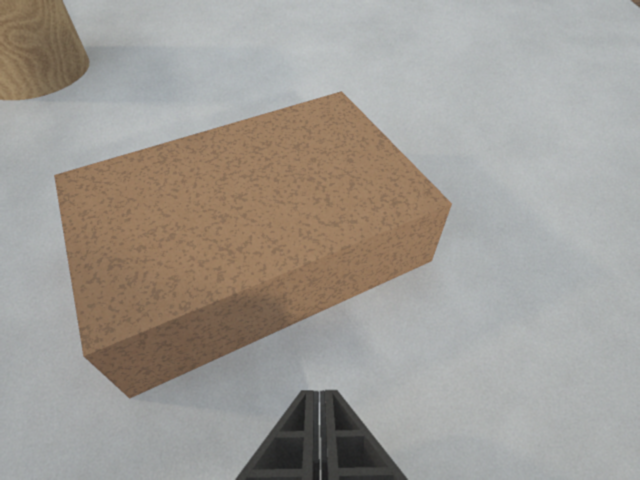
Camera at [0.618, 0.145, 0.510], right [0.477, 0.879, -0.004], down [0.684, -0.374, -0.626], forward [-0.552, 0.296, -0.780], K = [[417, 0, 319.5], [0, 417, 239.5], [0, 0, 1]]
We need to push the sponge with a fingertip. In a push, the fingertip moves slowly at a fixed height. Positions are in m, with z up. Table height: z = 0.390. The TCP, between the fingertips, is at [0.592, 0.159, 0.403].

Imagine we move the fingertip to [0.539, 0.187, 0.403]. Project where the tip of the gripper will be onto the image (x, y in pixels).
[320, 232]

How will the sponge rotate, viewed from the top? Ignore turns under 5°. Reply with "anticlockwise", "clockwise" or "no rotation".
anticlockwise
